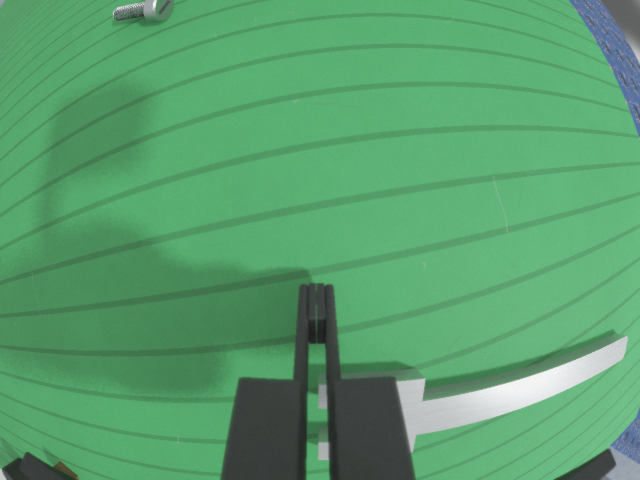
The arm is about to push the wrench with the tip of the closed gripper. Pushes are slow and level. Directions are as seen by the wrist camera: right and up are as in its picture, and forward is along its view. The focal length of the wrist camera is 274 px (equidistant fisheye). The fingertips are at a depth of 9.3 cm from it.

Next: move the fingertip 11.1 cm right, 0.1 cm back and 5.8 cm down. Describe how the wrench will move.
It slides along with almost no turn.

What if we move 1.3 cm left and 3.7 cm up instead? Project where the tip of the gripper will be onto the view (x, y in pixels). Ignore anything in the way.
[280, 189]

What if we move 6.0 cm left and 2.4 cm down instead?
[168, 346]

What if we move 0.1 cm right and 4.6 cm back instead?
[316, 347]
